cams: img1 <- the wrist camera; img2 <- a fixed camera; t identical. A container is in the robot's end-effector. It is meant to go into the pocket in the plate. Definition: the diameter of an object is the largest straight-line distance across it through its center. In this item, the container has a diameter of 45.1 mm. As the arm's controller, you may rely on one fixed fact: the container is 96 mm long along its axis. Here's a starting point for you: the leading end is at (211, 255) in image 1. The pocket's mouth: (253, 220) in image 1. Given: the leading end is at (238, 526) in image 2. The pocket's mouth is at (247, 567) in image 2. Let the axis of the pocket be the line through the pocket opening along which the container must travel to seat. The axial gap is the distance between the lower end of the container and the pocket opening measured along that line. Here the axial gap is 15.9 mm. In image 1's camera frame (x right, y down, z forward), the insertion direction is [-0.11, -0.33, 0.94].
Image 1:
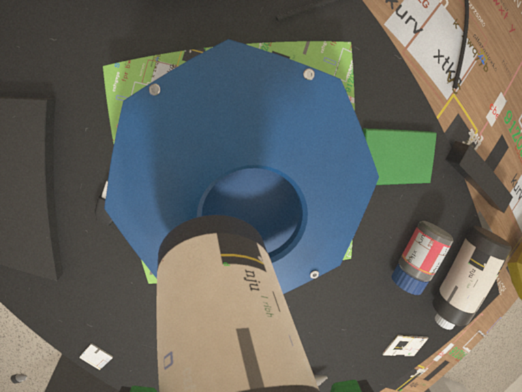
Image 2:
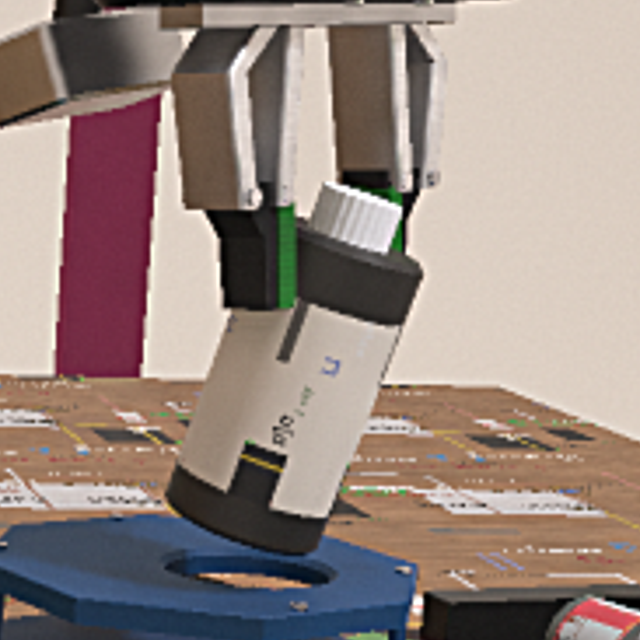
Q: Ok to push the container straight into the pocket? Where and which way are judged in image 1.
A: Not yet. Swing the container's back end 7° to the left and 14° toward the viewer, pivoting on its leading end. Shift the container 19.4 mm to the right and 7.8 mm toward the viewer. Then guide it straight in.
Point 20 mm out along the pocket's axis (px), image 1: (257, 240)
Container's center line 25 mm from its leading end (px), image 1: (219, 302)
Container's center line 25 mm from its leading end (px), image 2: (270, 443)
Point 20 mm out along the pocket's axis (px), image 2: (253, 499)
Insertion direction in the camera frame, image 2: [-0.05, 0.97, 0.26]
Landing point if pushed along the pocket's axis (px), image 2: (234, 581)
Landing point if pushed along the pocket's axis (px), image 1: (212, 237)
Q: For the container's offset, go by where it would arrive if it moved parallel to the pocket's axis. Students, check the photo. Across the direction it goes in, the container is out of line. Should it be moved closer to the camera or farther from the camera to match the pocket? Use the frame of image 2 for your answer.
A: Farther
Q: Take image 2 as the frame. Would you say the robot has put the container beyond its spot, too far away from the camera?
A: No
